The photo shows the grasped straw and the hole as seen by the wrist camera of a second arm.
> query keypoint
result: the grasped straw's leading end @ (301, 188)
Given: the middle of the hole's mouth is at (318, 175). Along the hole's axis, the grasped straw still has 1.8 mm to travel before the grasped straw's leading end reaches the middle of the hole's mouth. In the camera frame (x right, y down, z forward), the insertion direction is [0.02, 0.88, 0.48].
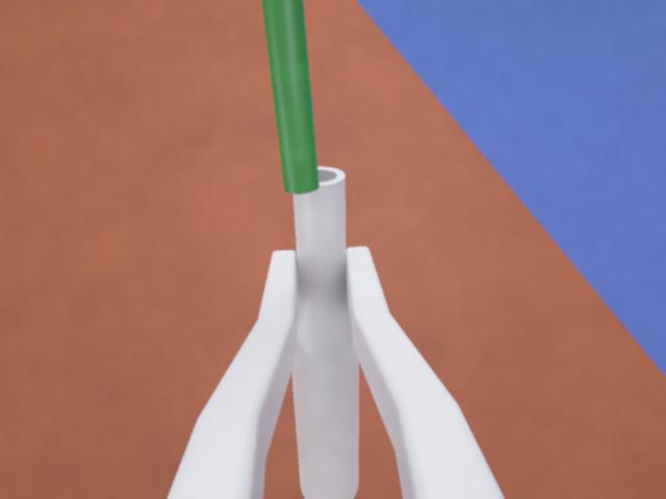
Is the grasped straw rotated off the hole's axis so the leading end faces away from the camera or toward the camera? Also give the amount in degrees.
toward, 2°

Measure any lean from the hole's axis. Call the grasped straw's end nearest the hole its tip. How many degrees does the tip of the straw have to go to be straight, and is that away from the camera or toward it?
2°, away from the camera

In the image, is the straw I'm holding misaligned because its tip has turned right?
Yes

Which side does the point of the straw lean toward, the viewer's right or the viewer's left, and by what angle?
The viewer's right, 3°

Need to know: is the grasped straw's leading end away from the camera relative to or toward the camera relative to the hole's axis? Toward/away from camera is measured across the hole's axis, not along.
toward

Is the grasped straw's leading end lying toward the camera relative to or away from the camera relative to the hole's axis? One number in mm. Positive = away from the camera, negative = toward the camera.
-13

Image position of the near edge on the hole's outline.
(319, 182)

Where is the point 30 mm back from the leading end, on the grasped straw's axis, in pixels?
(288, 55)

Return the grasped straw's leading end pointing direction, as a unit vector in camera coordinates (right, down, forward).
[0.07, 0.89, 0.44]

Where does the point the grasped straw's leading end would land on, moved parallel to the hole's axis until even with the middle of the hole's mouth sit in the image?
(302, 194)

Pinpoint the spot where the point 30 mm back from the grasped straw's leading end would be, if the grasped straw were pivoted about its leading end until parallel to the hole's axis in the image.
(294, 55)
